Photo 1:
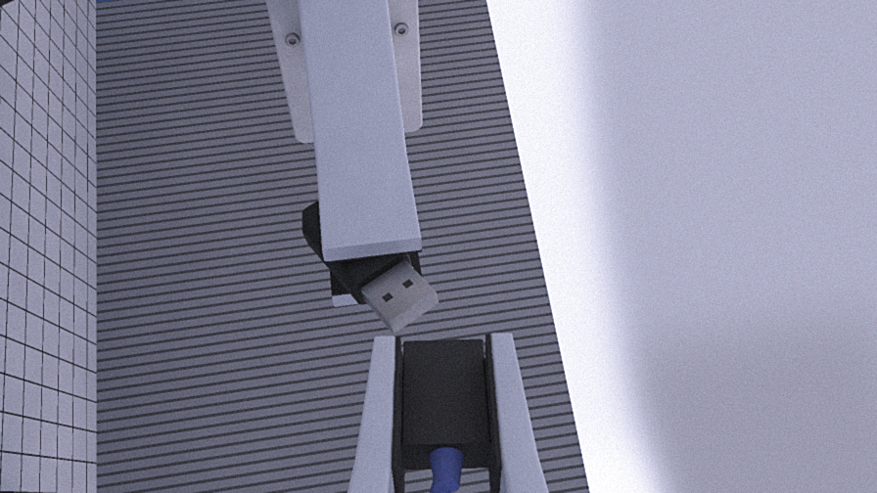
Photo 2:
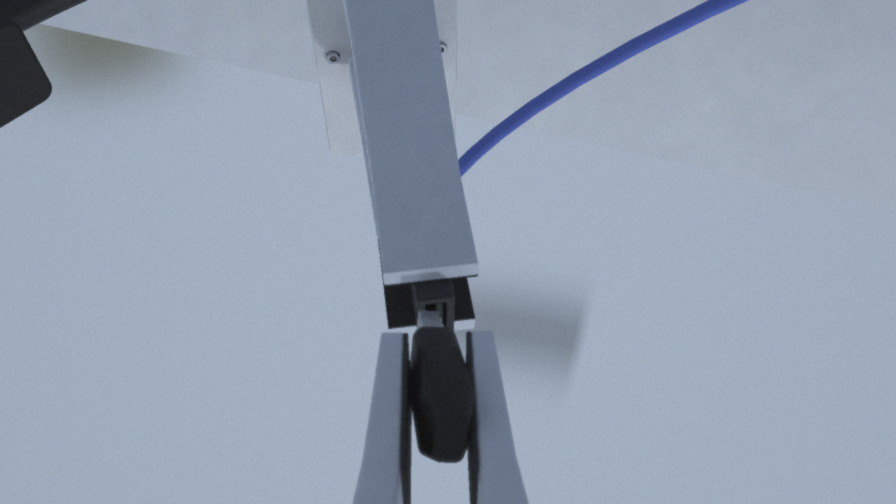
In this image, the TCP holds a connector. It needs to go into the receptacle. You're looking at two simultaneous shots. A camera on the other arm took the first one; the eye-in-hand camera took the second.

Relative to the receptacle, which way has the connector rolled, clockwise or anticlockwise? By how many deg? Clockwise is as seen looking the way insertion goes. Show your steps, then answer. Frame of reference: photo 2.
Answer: Across its leading end, its midline runs from (415, 335) to (436, 336)
Matched to the receptacle, that would run from (415, 337) to (436, 335)
So it's rolled about 10° clockwise
Answer: Clockwise, 10°
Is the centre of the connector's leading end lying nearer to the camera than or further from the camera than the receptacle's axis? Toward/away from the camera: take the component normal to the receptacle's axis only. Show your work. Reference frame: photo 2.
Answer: Photo 2: leading end at (426, 336), receptacle at (436, 318)
Photo 1: leading end at (414, 312), receptacle at (443, 352)
Let g be the gap along the axis, d the offset away from photo 2's camera, and s the offset to the right in photo 2
s ≈ -2.8 mm
In photo 2 it looks 3.4 mm out along the axis: 0.84 g + 0.55 d + 0.01 s = 3.4
In photo 1 it looks -5.8 mm across the axis (right is positive): 1.0 d - 0.08 s = -5.8
Solving: g = 8.0 mm, d = -6.0 mm
Answer: Nearer
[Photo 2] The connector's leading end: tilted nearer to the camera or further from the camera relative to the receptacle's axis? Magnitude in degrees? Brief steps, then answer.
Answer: If it were straight, the connector would be seen about 58° from end-on
It's seen about 24° from end-on
Its rear end leans 58 - 24 = 34° nearer to the camera, so its leading end points further from the camera
Answer: Further, 34°
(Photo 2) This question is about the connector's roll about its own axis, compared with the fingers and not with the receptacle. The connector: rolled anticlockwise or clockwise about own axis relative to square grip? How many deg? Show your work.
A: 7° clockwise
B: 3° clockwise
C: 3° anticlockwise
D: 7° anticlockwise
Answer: Across its leading end, its midline runs from (415, 335) to (436, 336)
Square in the fingers, that would run from (415, 337) to (436, 335)
So it's rolled about 7° clockwise
Answer: A
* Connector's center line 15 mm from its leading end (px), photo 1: (377, 271)
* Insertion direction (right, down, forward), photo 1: [0.02, 0.68, -0.73]
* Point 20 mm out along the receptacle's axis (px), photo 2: (448, 396)
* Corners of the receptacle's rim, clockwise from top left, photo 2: (424, 304), (447, 301), (446, 332), (425, 334)
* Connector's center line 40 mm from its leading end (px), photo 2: (448, 432)
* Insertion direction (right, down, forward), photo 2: [-0.14, -0.77, 0.62]
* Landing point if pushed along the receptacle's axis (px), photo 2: (421, 305)
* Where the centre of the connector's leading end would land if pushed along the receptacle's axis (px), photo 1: (414, 342)
